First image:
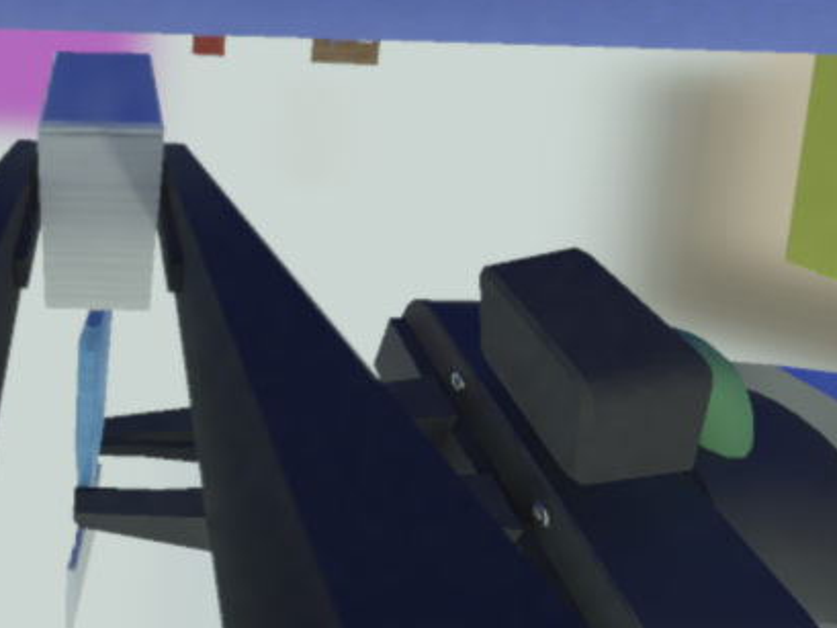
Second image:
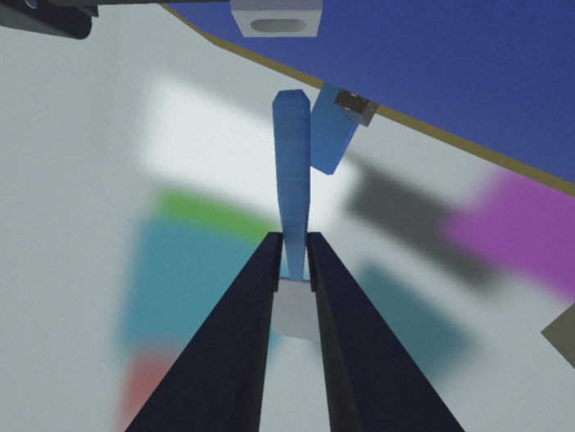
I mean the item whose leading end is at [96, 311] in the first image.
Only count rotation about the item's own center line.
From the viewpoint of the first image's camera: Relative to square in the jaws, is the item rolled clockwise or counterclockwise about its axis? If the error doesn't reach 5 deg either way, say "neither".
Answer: Clockwise
